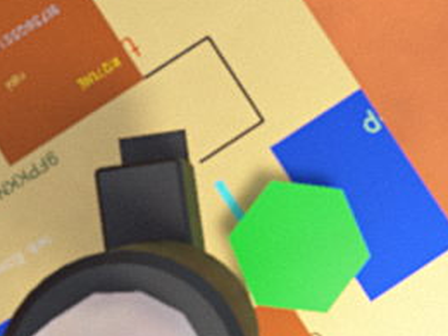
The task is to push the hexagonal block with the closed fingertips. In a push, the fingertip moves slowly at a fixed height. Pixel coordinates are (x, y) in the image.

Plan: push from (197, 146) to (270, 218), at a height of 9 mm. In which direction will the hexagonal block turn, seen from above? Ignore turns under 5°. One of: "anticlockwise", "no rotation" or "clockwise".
no rotation
